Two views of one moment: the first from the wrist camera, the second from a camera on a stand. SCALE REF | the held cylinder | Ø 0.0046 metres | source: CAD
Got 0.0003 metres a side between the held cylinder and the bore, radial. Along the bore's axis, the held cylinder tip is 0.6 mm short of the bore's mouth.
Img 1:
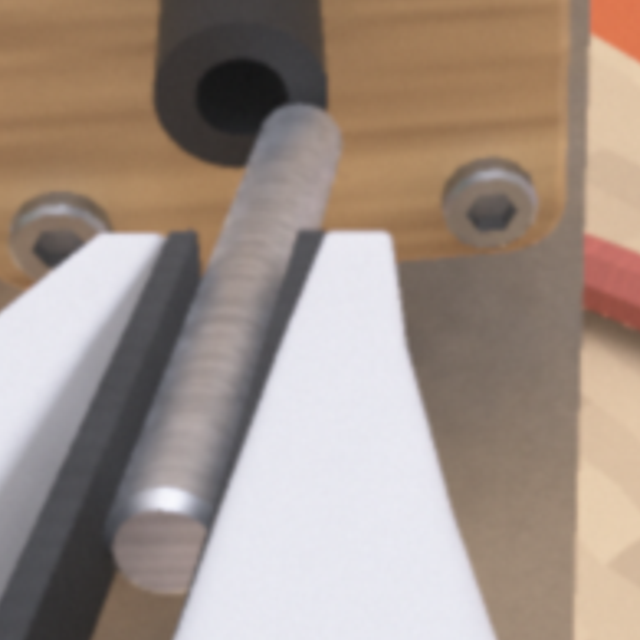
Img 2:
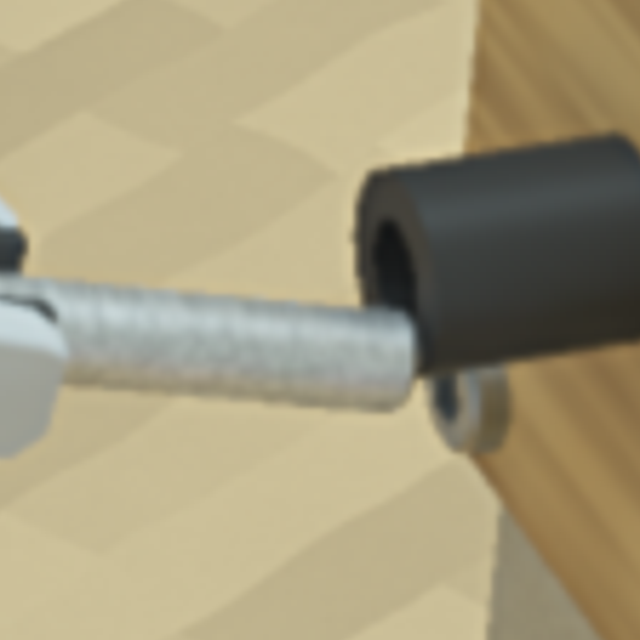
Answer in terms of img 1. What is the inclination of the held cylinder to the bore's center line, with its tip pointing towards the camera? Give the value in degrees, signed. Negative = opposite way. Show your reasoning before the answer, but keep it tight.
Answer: Tip at [302, 139]
30 mm back along its center line: [203, 432]
If it were straight, that would be at [325, 531]
The difference has a component of 93.1 px closer to the camera
At about 17.67 px/mm, that's 93.1 / 17.67 = 5.3 mm
Its tail end leans asin(5.3 / 30) = 10° that way, so its tip points farther from the camera
So: -10

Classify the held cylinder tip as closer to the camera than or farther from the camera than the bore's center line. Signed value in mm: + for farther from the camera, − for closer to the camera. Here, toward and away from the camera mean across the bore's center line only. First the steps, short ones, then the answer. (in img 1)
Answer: Img 1: tip at [302, 139], bore at [241, 97]
Img 2: tip at [404, 364], bore at [394, 274]
Let g be the gap along the axis, d the offset away from img 1's camera, and s the offset to the right in img 1
s ≈ 3.3 mm
In img 1 it looks 2.4 mm out along the axis: 0.53 g + 0.85 d - 0.03 s = 2.4
In img 2 it looks 0.2 mm out along the axis: 0.93 g + 0.22 d - 0.28 s = 0.2
Solving: g = 0.6 mm, d = 2.6 mm
So: 2.6

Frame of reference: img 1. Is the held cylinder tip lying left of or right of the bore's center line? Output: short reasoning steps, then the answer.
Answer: Tip at [302, 139], bore at [241, 97]
Gap along the axis ≈ 0.6 mm
Pushed straight in, it lands at [302, 133]
Its miss has a component of 59.1 px right
Scale that way ≈ 18.04 px/mm
Offset = 59.1 / 18.04 = 3.3 mm
So: Right

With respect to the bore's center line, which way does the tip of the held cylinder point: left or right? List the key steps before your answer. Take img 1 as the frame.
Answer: Tip at [302, 139]
30 mm back along its center line: [203, 432]
If it were straight, that would be at [325, 531]
The difference has a component of 118.1 px left
At about 24.67 px/mm, that's 118.1 / 24.67 = 4.8 mm
Its tail end leans asin(4.8 / 30) = 9° that way, so its tip points right
So: Right
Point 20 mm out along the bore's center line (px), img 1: [243, 328]
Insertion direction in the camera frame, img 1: [-0.18, -0.54, 0.82]
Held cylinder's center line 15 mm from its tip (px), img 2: [81, 334]
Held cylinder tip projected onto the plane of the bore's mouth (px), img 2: [417, 362]
